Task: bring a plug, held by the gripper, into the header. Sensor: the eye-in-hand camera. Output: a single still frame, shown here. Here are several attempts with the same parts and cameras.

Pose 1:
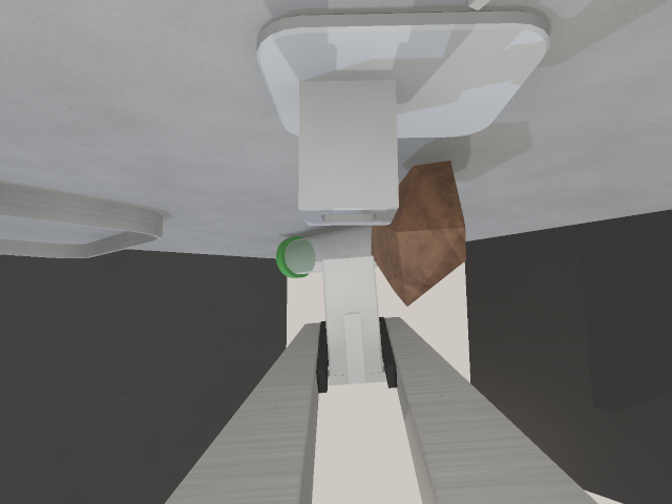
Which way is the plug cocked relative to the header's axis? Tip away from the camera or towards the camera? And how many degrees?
0°
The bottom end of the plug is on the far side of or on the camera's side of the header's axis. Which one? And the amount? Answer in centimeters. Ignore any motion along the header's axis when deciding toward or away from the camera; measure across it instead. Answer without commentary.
0.2 cm to the far side
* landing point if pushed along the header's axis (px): (347, 220)
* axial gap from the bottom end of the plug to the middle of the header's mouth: 0.9 cm

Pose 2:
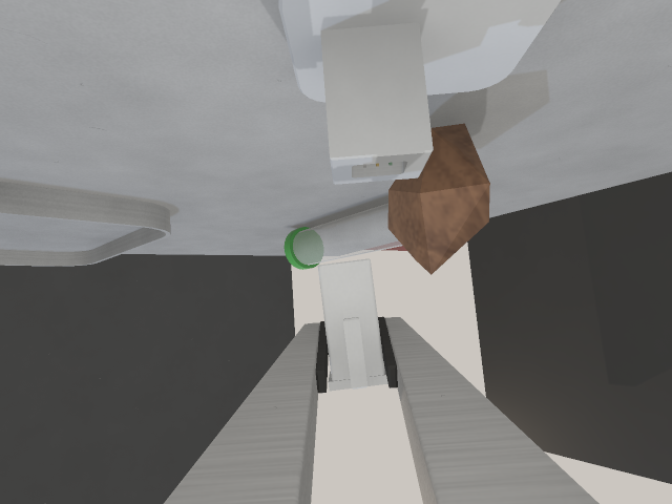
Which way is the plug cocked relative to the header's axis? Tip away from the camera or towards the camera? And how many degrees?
6° towards
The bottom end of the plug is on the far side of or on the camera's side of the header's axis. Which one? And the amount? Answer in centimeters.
0.4 cm to the far side
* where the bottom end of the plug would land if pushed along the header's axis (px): (337, 179)
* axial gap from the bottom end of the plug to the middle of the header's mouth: 2.0 cm

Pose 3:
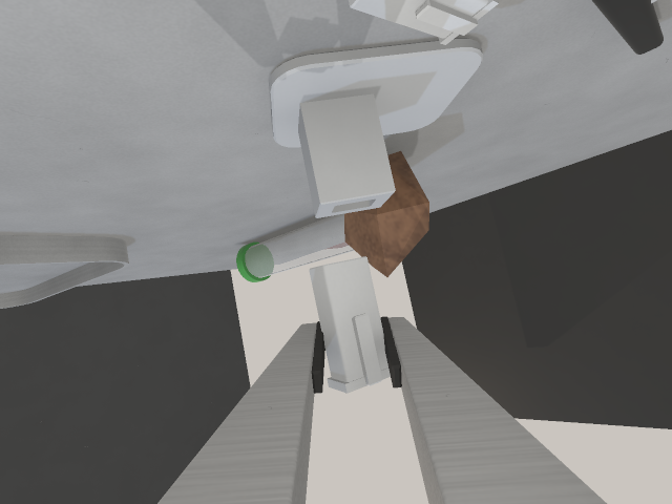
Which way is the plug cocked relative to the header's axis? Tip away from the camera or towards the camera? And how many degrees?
4° towards
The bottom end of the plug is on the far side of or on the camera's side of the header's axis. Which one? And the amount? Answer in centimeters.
2.4 cm to the camera's side
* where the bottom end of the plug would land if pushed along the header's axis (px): (323, 191)
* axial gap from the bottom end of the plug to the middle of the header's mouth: 1.7 cm

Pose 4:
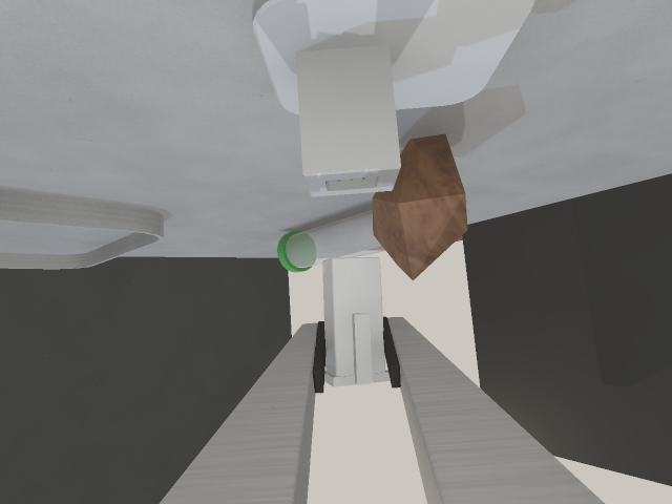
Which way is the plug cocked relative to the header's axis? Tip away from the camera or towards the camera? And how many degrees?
1° towards
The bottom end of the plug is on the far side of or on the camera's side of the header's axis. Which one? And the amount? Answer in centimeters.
0.1 cm to the far side
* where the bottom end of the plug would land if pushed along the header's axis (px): (345, 186)
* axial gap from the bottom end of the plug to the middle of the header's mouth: 1.8 cm

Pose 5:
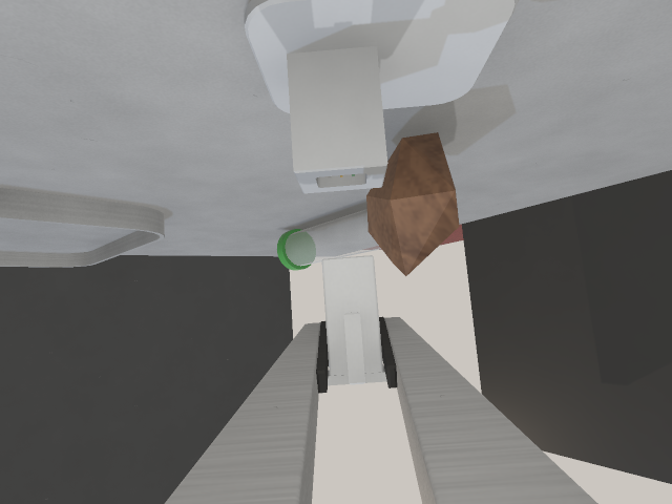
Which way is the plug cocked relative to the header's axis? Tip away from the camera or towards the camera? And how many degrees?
0°
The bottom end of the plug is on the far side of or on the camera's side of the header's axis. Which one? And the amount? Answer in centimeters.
0.2 cm to the camera's side
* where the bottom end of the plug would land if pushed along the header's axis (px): (341, 179)
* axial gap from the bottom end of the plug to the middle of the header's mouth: 2.0 cm

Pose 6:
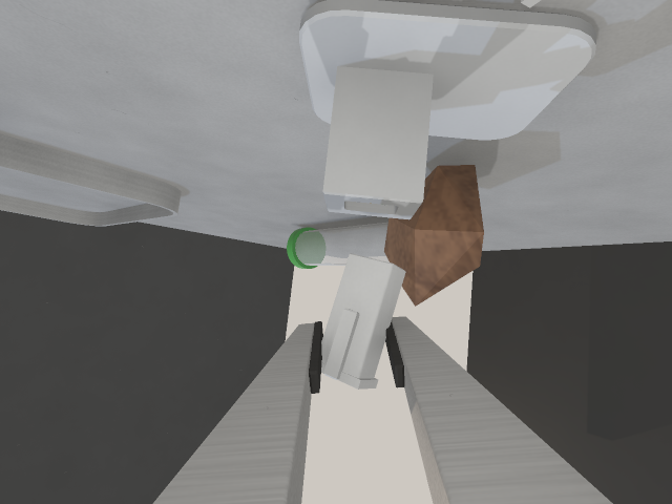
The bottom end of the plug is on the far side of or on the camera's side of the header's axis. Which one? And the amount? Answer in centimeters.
0.3 cm to the far side
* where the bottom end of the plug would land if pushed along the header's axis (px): (382, 211)
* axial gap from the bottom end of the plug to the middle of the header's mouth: 1.2 cm

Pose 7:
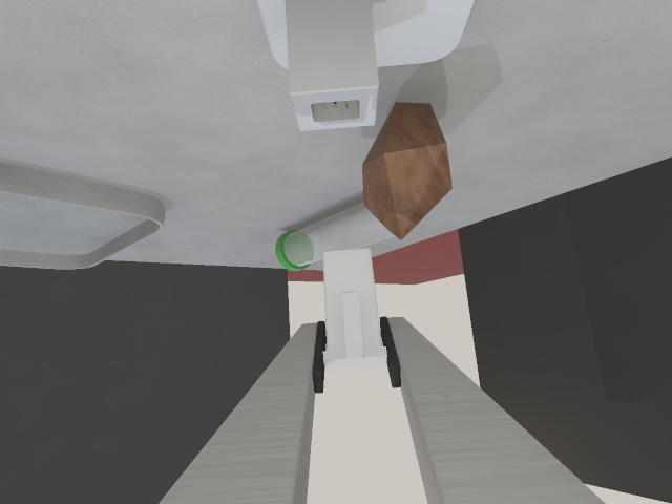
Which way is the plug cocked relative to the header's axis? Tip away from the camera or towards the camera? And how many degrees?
21° away
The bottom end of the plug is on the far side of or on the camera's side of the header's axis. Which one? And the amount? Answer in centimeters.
0.7 cm to the far side
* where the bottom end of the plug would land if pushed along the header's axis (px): (337, 126)
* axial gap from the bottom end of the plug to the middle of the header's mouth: 3.8 cm

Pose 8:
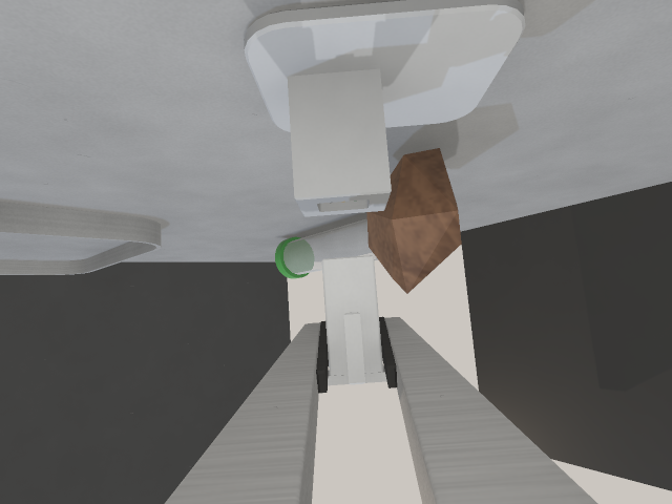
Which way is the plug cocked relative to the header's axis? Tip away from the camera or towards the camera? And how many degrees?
0°
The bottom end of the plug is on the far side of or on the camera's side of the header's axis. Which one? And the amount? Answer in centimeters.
0.0 cm
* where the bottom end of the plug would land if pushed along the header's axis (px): (343, 206)
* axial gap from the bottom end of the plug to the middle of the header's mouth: 1.3 cm
